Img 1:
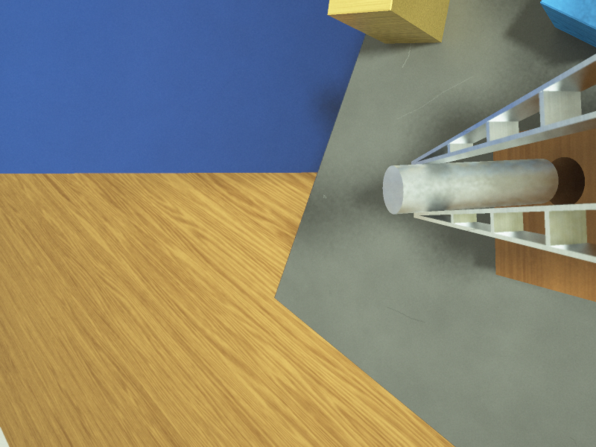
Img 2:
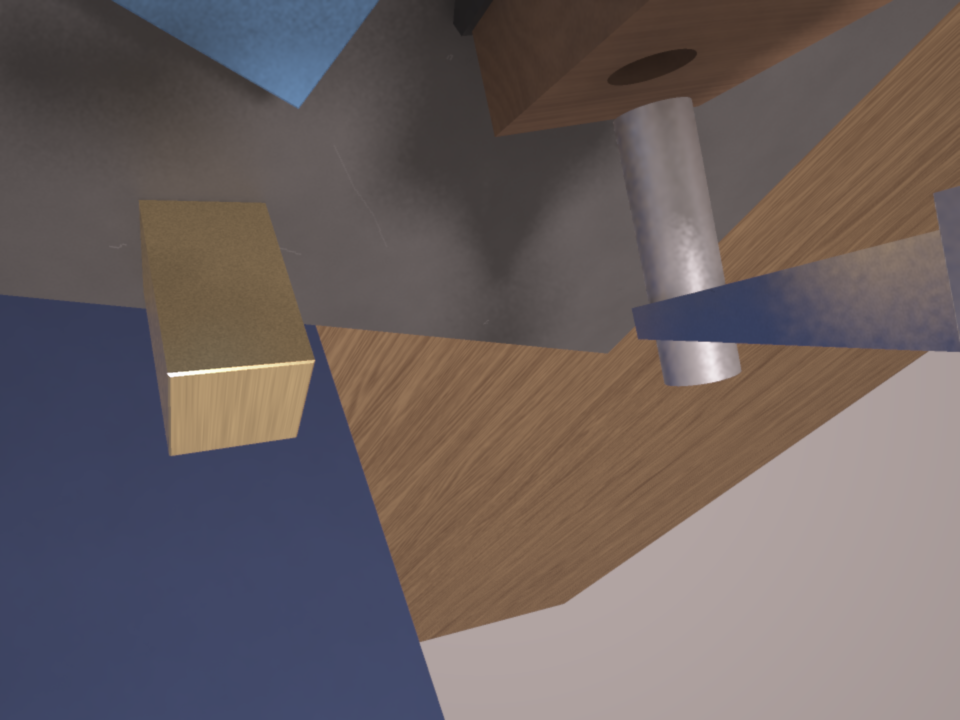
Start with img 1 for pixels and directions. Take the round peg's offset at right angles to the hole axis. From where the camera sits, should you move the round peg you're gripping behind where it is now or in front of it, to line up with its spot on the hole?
In front

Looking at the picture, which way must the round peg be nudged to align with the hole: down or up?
Down
